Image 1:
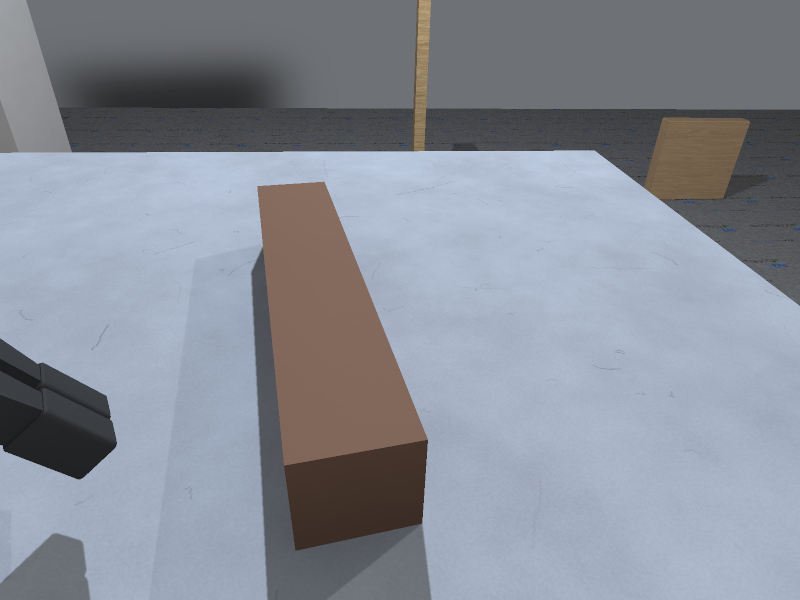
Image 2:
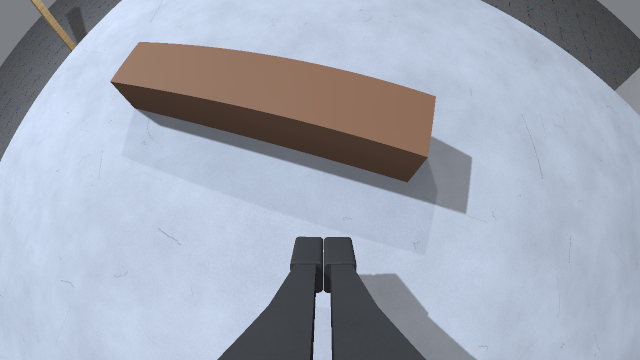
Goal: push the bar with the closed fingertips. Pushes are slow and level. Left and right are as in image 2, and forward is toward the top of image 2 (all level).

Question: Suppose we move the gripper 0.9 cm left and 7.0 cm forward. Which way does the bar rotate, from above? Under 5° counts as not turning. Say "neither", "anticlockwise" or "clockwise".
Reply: anticlockwise

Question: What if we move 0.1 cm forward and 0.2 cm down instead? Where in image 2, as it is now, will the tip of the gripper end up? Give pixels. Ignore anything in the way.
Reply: [323, 248]
